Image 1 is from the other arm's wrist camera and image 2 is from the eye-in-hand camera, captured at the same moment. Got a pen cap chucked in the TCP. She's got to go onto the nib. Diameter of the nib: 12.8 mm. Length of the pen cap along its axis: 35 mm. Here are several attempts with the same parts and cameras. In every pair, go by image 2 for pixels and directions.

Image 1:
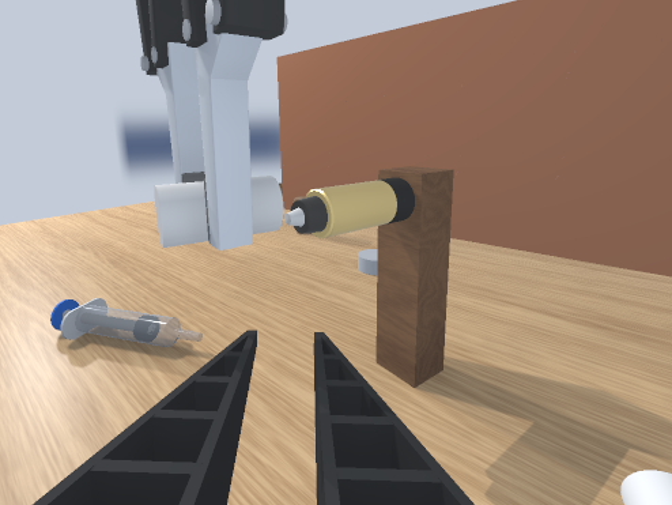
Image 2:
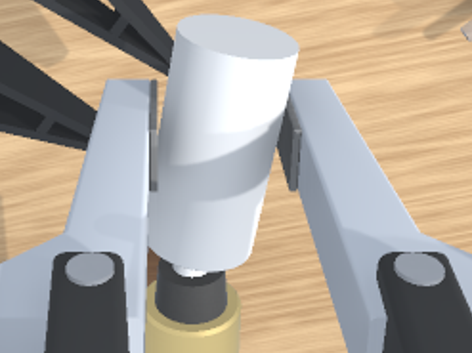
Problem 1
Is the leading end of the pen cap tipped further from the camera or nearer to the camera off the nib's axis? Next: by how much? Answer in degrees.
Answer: 1 degree nearer
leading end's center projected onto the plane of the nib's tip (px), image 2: [196, 263]
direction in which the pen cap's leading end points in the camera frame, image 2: [-0.15, 0.92, 0.37]
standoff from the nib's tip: 4.9 mm

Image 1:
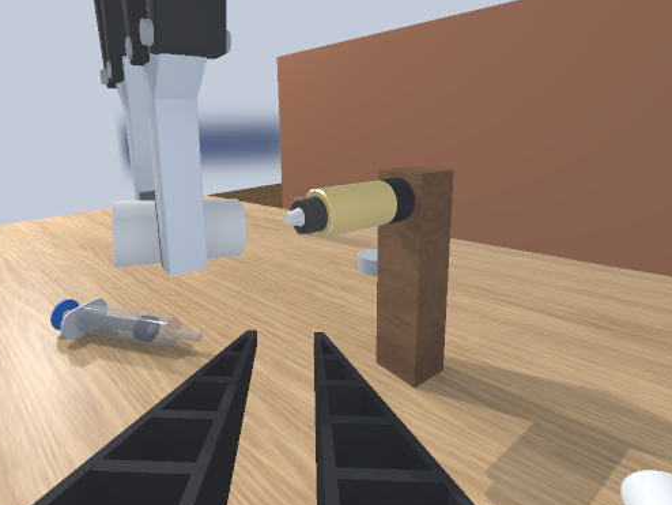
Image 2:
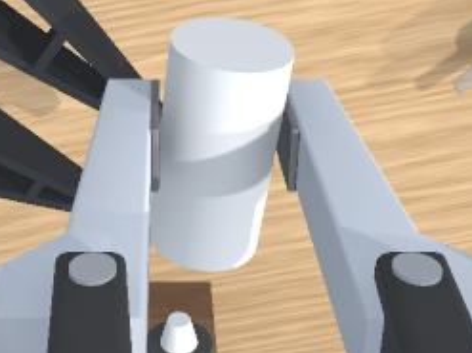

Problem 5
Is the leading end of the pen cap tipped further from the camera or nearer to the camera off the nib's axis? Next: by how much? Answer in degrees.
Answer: 5 degrees further
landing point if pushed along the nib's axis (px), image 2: [200, 317]
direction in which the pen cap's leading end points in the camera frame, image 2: [-0.10, 0.88, 0.46]
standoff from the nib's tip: 16.6 mm

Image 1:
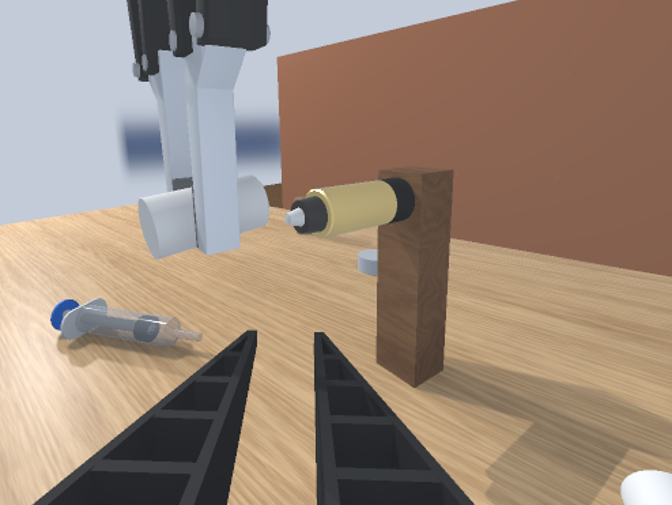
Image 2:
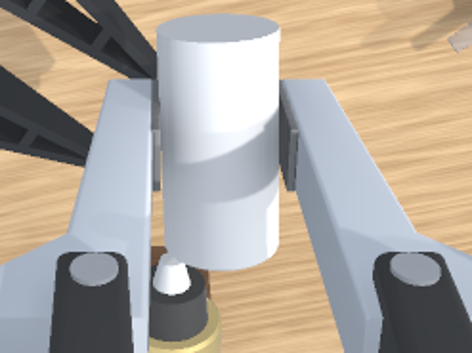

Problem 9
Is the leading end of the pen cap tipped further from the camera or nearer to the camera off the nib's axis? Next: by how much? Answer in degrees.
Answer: 6 degrees nearer
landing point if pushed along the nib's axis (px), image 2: [220, 282]
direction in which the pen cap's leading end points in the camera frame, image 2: [0.04, 0.96, 0.28]
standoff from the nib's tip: 7.7 mm

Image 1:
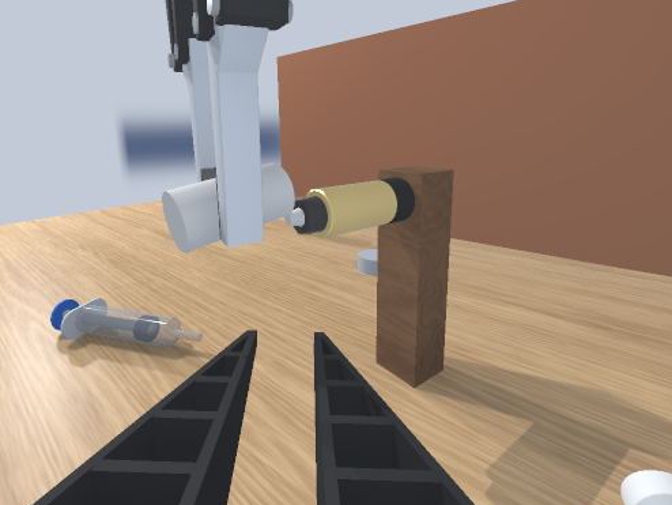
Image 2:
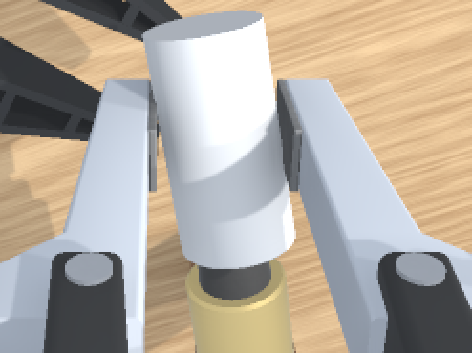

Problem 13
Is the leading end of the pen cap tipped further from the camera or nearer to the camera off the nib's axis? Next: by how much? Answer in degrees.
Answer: 9 degrees nearer
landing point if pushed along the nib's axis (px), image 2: [239, 253]
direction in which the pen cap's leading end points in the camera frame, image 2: [0.17, 0.96, 0.22]
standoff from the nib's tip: 2.1 mm

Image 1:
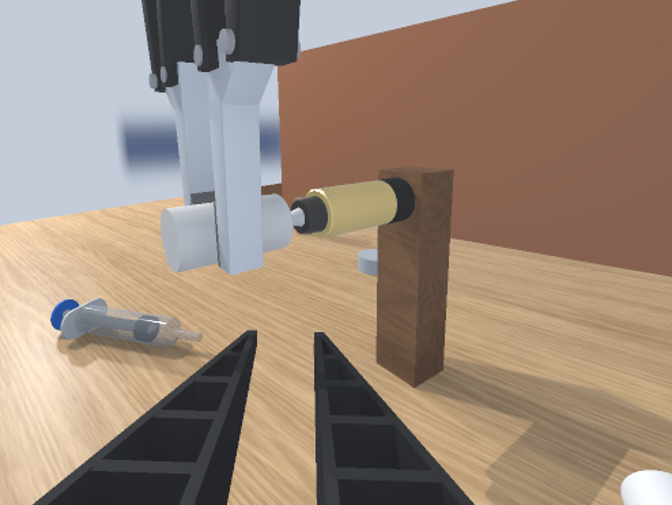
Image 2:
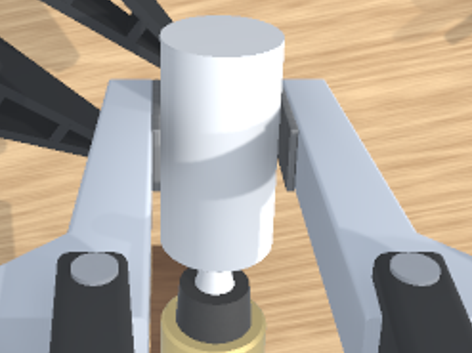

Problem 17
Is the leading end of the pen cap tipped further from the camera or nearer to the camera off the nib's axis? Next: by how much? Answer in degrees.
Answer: 0 degrees
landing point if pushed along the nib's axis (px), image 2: [215, 257]
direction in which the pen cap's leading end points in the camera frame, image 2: [0.00, 0.93, 0.37]
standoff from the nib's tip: 3.6 mm
